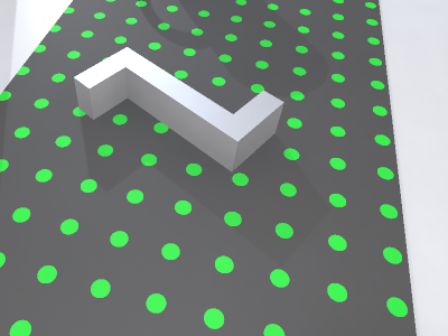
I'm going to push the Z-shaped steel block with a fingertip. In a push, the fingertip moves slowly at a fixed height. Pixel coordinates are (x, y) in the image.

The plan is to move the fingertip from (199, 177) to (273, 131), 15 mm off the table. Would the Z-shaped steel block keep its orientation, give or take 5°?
No
